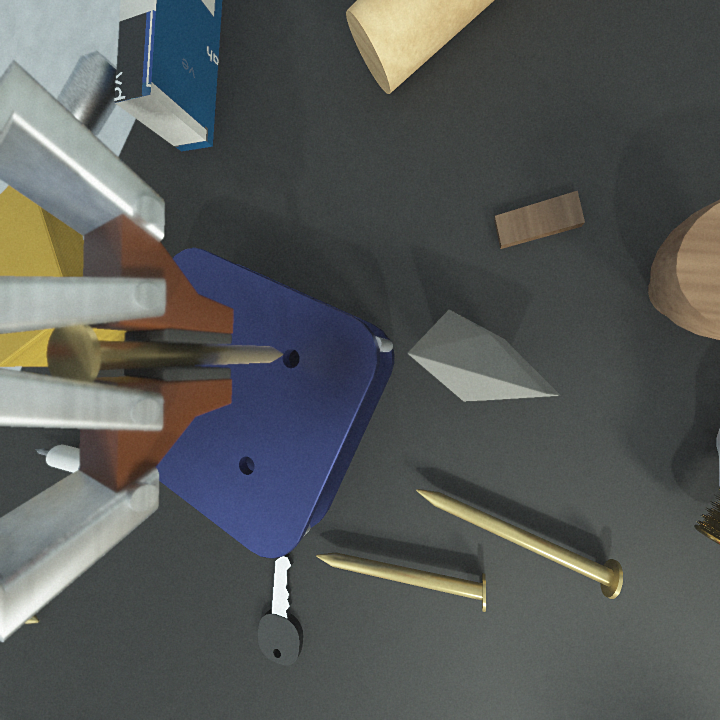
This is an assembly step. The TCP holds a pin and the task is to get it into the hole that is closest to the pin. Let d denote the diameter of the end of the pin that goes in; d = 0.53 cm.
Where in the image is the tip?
(282, 354)
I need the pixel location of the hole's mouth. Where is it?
(291, 358)
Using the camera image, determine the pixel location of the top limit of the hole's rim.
(291, 349)
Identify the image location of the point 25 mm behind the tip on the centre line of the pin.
(235, 354)
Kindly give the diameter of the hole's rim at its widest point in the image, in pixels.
19
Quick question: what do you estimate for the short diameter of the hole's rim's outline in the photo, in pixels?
17
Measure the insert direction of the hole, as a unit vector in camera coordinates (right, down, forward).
[0.32, 0.01, 0.95]
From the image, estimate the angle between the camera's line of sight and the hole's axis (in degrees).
30
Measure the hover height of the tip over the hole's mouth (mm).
4.7
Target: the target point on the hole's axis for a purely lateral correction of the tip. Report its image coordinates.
(284, 358)
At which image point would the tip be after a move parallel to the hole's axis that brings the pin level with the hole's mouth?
(289, 354)
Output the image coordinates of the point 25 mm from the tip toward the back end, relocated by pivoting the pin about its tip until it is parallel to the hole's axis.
(234, 352)
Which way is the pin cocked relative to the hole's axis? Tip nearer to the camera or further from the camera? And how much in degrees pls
0°
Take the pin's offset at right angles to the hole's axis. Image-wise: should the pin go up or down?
Down
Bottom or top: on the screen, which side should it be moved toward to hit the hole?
bottom
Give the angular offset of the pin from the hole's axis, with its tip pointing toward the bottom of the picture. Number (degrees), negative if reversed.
-1
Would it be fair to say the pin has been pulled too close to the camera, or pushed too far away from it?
pushed
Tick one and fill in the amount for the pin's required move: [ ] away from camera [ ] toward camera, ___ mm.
Toward camera, 0.8 mm
